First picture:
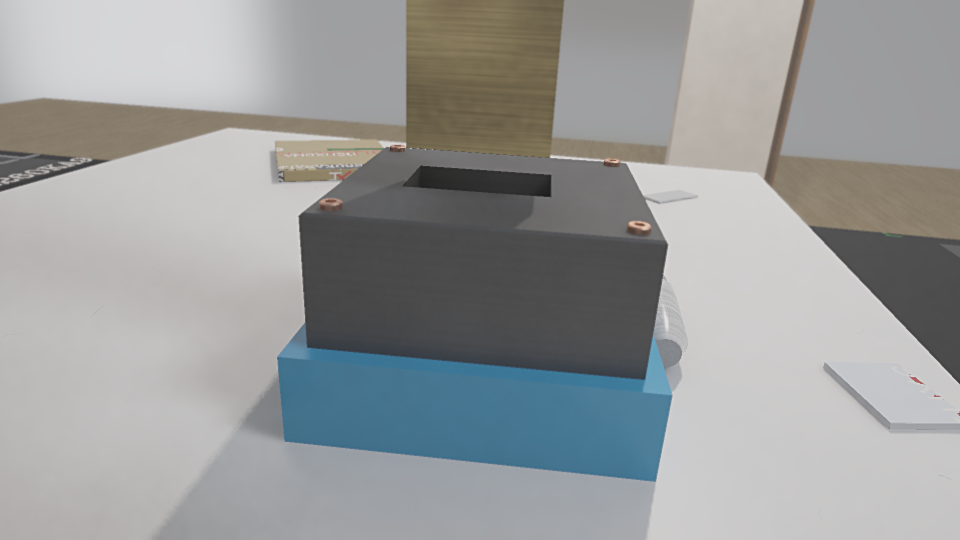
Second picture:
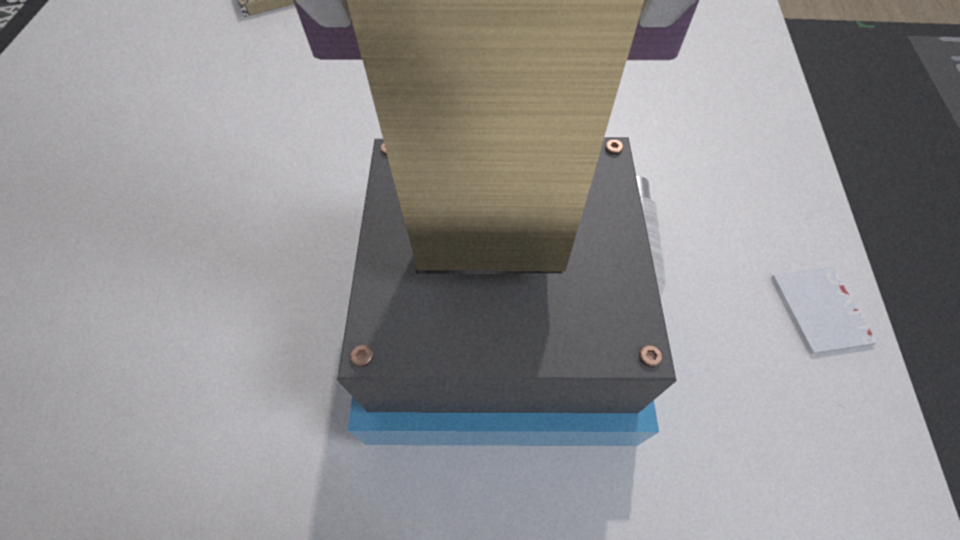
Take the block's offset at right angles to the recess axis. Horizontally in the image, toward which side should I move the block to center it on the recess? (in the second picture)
The left.
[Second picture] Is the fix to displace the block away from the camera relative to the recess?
Yes
